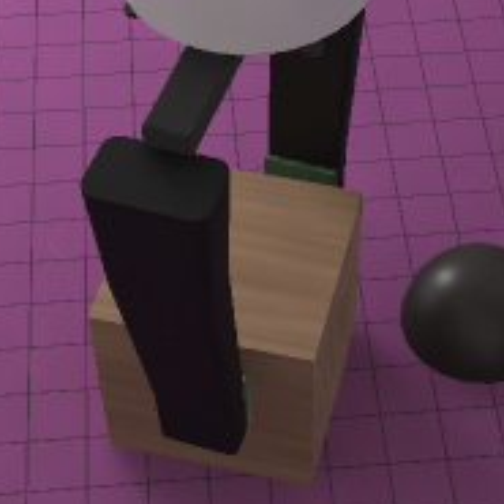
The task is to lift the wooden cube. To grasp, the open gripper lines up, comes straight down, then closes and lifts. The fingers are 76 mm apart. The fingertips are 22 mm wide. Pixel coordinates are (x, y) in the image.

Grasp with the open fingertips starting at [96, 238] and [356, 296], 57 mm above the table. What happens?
It's held firmly, and lifts cleanly.
